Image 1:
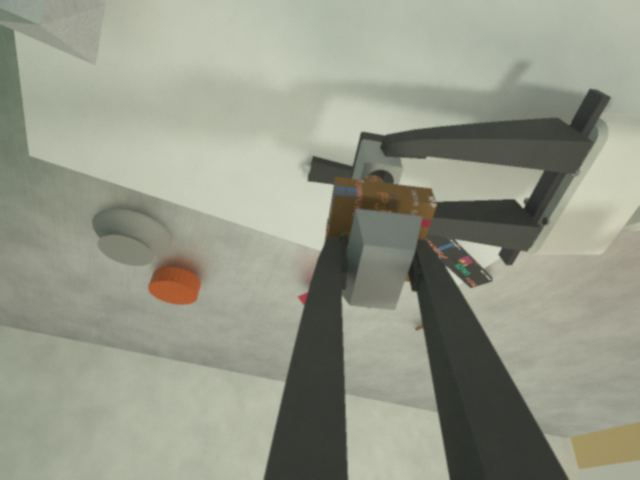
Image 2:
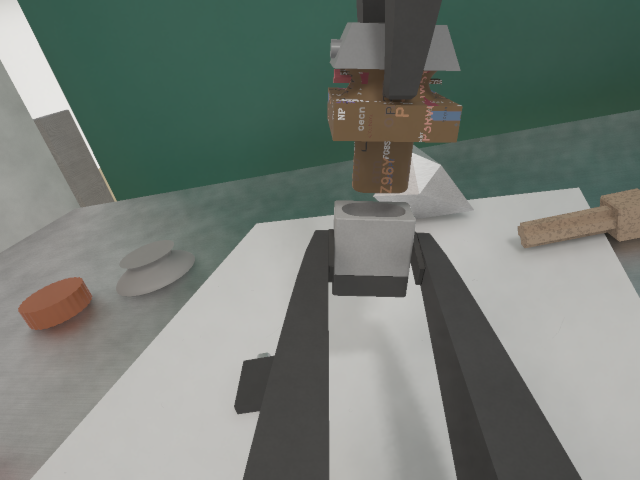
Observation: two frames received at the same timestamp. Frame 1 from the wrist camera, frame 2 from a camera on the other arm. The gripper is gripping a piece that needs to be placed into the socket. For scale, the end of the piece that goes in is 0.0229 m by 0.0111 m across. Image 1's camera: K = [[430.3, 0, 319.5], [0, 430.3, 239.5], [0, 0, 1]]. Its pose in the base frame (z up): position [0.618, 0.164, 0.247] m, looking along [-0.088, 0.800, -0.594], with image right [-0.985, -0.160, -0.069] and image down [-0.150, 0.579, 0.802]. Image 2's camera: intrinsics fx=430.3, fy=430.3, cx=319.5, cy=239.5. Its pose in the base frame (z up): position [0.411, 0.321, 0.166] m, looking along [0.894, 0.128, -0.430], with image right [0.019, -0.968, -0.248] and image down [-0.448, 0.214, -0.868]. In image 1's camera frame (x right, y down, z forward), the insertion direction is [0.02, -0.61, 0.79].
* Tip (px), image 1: (369, 194)
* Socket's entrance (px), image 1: (376, 192)
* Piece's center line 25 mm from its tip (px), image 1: (373, 224)
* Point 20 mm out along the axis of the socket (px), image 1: (380, 214)
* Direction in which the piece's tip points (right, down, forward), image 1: [0.02, -0.61, 0.79]
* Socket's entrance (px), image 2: (373, 209)
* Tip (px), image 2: (379, 188)
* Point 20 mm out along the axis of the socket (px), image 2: (377, 162)
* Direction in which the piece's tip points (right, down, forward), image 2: [-0.02, 0.89, 0.45]
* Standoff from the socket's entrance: 7.4 mm
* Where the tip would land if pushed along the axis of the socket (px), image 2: (378, 205)
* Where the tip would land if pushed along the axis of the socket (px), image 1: (368, 186)
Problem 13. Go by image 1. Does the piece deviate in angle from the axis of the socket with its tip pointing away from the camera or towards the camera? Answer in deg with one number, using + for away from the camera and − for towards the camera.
0
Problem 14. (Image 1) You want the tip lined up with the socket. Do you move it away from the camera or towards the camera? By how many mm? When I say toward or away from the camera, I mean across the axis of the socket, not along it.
Away, 3.9 mm
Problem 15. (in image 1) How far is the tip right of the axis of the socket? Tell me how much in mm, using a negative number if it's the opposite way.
-3.6
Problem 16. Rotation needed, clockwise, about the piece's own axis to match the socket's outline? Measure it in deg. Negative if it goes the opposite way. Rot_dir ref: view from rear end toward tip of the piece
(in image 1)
3
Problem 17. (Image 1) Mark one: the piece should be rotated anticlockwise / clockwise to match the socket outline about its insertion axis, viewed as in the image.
clockwise
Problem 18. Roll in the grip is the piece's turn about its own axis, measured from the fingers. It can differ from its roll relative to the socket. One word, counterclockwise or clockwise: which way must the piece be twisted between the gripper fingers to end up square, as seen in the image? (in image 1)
counterclockwise
